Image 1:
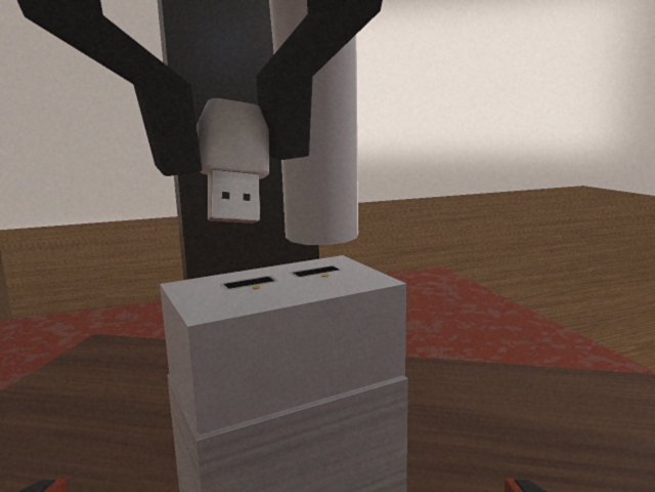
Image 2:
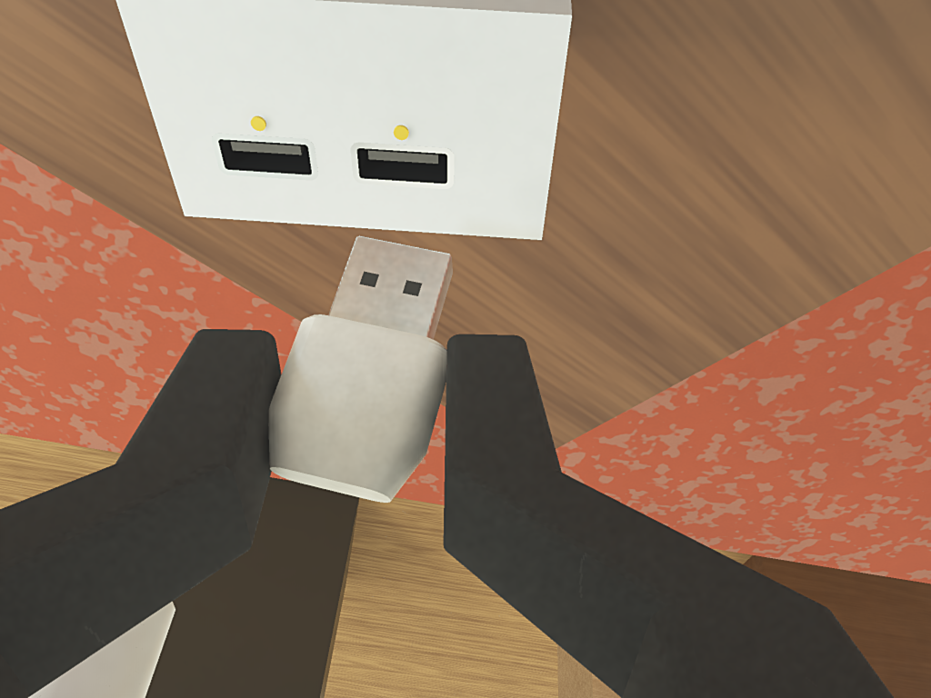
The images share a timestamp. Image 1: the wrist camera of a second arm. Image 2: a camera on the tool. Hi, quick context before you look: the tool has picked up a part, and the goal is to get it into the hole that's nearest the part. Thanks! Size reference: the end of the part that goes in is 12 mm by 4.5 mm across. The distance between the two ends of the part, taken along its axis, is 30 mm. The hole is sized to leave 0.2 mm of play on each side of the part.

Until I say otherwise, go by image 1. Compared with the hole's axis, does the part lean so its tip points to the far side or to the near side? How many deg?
20° to the near side
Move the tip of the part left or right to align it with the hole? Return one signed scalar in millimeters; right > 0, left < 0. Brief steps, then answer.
Tip at (233, 220), hole at (249, 282)
Gap along the axis ≈ 15.9 mm
Pushed straight in, it lands at (237, 281)
Its miss has a component of 11.5 px left
Scale that way ≈ 3.98 px/mm
Offset = 11.5 / 3.98 = 2.9 mm
=> 2.9
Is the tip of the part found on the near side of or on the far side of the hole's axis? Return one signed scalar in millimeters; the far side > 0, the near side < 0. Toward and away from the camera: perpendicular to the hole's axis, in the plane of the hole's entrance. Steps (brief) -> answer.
Image 1: tip at (233, 220), hole at (249, 282)
Image 2: tip at (405, 253), hole at (402, 166)
Let g be the gap along the axis, d the offset away from image 1's camera, and s the offset to the right in image 1
s ≈ -2.9 mm
In image 1 it looks 15.6 mm out along the axis: 0.96 g + 0.3 d = 15.6
In image 2 it looks 10.1 mm out along the axis: 0.56 g + 0.83 d - 0.05 s = 10.1
Solving: g = 15.8 mm, d = 1.3 mm
=> 1.3
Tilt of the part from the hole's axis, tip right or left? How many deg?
4° left
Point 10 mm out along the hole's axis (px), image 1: (246, 244)
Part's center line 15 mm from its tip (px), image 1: (233, 161)
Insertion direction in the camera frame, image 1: [0.02, 0.97, 0.23]
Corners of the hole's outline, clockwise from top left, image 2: (356, 147), (447, 153), (447, 184), (359, 178)
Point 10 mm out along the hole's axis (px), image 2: (392, 210)
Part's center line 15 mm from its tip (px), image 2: (370, 361)
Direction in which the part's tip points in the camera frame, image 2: [0.24, -0.89, 0.40]
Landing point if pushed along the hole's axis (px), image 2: (420, 180)
